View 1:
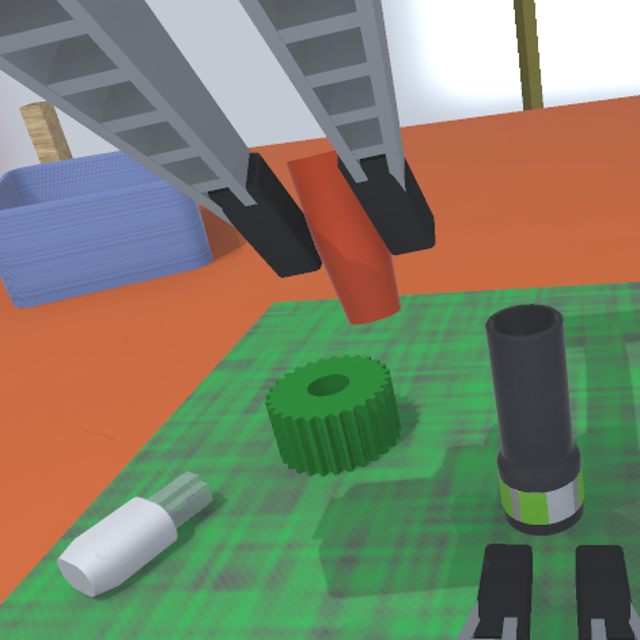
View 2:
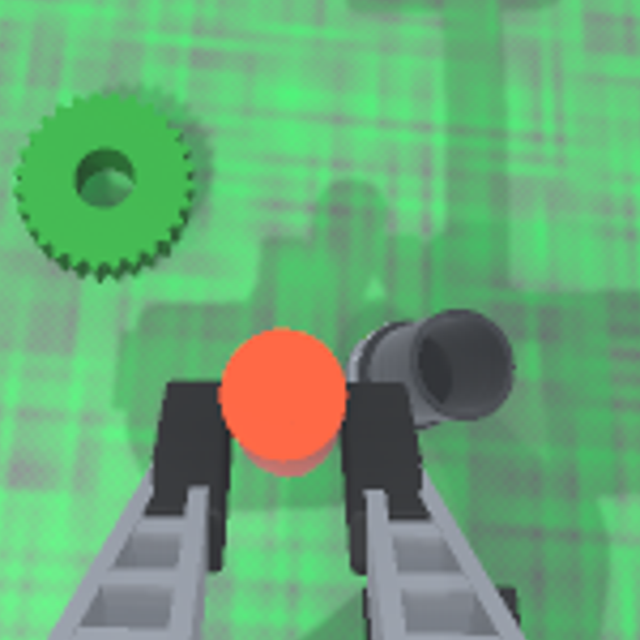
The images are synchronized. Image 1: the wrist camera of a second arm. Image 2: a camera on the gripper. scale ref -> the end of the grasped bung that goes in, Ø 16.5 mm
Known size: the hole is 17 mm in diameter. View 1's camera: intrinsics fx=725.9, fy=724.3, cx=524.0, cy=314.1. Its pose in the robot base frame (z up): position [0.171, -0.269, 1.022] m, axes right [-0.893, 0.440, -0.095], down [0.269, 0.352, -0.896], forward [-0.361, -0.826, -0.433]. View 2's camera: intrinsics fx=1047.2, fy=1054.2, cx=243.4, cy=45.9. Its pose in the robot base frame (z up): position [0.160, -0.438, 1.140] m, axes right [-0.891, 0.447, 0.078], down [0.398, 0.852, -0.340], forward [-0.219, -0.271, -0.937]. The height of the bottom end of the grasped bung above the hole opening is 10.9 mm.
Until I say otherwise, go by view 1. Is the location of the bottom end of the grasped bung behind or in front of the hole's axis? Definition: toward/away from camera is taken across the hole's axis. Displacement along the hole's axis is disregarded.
In front
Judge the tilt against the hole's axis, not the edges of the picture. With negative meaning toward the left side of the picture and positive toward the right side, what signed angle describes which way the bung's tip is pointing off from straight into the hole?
+6°
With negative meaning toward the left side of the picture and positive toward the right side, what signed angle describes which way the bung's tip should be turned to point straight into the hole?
-6°
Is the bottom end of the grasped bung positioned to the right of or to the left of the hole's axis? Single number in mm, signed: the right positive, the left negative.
-36
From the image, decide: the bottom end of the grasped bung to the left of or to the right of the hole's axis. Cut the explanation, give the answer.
Left
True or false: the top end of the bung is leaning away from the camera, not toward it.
True
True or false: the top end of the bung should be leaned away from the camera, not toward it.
False
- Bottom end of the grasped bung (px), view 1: [375, 314]
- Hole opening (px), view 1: [524, 320]
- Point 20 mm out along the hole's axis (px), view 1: [516, 247]
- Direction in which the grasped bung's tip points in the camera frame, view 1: [0.23, 0.93, 0.27]
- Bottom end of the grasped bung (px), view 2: [289, 437]
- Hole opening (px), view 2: [463, 363]
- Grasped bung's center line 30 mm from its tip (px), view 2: [284, 404]
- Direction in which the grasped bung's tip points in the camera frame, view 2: [0.06, 0.48, 0.87]
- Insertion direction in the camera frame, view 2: [-0.08, 0.34, 0.94]
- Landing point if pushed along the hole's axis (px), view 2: [282, 437]
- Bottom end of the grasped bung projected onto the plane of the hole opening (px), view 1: [383, 355]
